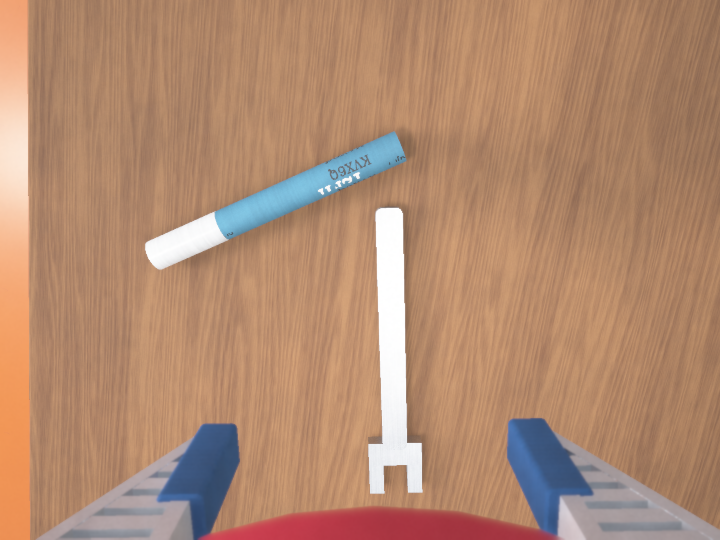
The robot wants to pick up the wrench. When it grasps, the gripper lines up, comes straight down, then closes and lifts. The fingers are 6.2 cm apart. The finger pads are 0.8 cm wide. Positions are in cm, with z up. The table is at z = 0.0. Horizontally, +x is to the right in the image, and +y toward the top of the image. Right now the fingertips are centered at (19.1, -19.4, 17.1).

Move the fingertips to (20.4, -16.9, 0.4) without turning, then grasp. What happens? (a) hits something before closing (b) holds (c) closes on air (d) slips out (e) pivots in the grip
b
